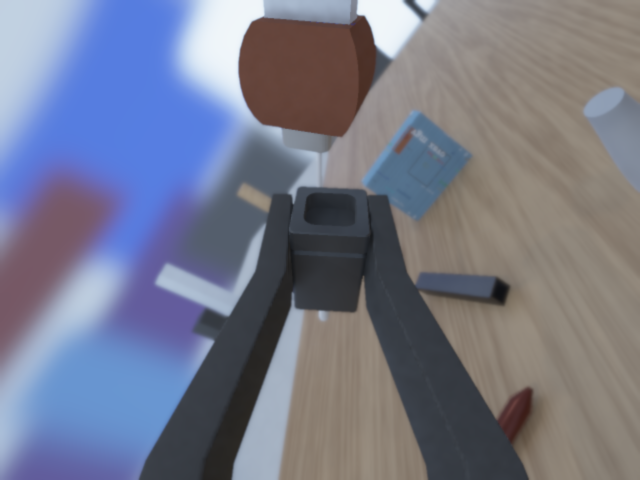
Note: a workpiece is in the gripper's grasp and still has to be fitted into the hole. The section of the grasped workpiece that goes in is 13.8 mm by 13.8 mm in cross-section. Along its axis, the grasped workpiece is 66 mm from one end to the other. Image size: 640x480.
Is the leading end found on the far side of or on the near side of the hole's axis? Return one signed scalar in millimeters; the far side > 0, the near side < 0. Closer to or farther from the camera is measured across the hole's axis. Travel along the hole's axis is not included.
8.2

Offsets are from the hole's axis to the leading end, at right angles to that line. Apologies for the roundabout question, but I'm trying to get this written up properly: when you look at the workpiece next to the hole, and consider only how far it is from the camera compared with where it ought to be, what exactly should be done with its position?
Move it closer to the camera

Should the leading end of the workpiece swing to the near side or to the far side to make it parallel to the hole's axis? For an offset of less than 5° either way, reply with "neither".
neither

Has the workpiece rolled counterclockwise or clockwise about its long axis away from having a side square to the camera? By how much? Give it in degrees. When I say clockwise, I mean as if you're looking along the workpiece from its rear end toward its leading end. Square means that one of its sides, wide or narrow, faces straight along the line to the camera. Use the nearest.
clockwise, 18°

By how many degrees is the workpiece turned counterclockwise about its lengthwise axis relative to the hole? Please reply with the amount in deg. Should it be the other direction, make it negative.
-14

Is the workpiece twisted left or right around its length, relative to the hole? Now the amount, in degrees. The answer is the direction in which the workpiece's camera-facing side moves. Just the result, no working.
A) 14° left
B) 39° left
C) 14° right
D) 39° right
A
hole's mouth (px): [330, 208]
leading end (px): [311, 139]
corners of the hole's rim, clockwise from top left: [307, 192], [356, 194], [357, 227], [302, 224]
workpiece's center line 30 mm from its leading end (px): [311, 8]
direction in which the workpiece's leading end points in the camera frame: [-0.02, 0.72, 0.69]
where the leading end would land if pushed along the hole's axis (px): [311, 192]
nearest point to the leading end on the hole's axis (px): [333, 154]
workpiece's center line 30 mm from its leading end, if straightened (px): [311, 8]
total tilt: 0°
